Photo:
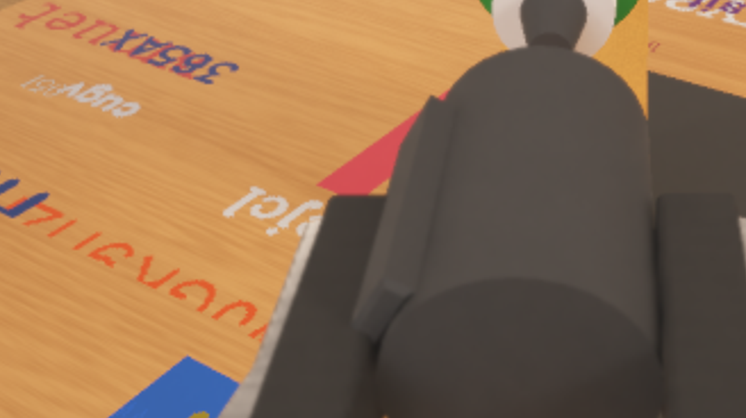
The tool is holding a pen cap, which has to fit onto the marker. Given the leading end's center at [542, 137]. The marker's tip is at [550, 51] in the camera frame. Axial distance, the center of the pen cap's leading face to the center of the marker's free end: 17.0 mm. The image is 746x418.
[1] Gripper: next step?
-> It's lined up and straight, so guide it straight on.
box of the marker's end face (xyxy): [528, 32, 571, 70]
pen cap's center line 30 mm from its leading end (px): [522, 364]
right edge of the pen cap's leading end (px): [647, 146]
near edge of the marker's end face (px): [551, 32]
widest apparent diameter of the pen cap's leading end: 212 px
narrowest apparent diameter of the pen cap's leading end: 177 px
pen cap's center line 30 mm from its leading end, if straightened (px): [522, 364]
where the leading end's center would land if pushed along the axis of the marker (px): [550, 51]
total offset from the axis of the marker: 0.0 mm
